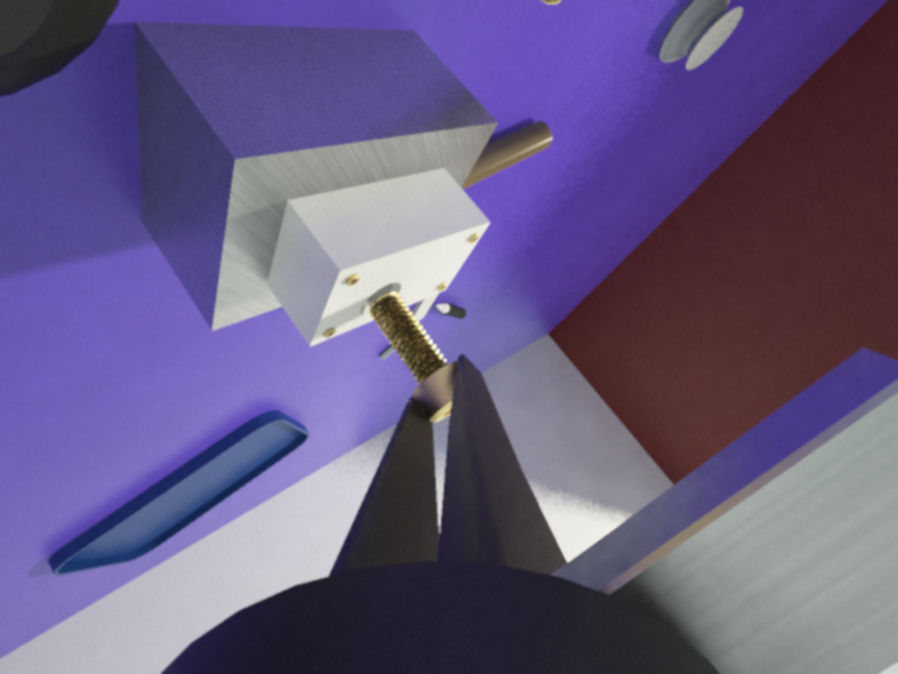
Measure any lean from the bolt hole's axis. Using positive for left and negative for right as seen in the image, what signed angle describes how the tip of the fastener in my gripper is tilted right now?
-2°
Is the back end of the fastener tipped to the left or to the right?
left
